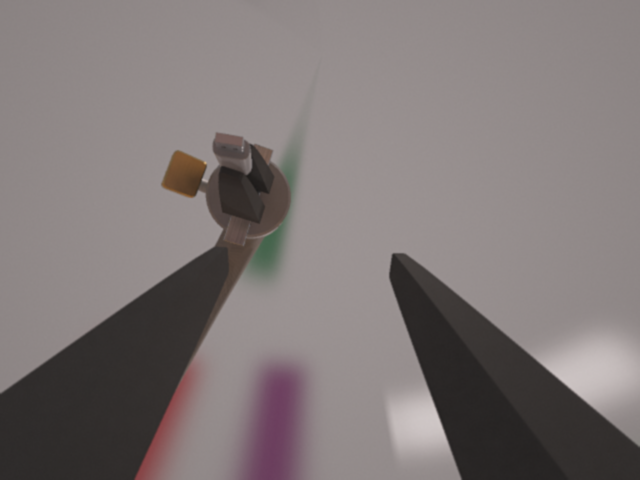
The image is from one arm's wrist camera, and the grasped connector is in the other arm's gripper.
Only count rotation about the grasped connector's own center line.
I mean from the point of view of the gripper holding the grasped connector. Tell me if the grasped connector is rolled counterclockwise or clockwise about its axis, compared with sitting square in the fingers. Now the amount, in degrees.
Clockwise, 10°
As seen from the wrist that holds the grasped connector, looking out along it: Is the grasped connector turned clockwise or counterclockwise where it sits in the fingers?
Clockwise
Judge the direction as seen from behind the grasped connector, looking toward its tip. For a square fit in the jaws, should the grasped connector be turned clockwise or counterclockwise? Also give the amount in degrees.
Counterclockwise, 10°
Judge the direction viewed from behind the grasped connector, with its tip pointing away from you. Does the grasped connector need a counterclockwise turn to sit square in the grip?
Yes
